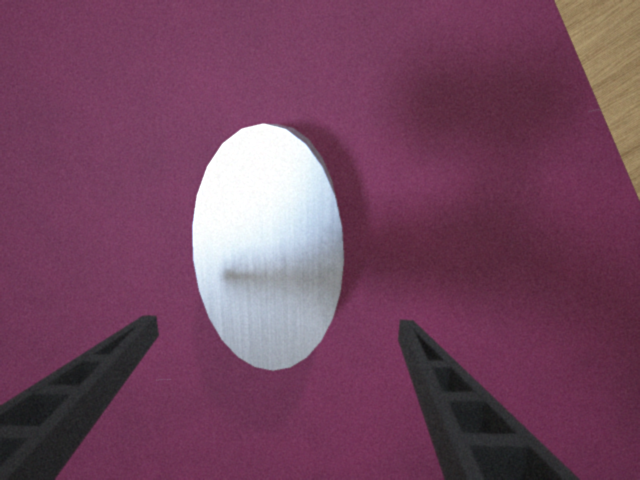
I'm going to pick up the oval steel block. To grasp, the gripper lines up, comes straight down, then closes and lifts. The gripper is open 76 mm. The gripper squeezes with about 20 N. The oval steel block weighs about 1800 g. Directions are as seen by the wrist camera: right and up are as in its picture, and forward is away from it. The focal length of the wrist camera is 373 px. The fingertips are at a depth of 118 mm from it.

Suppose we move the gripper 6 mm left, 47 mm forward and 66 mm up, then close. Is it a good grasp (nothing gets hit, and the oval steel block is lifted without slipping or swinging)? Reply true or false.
false
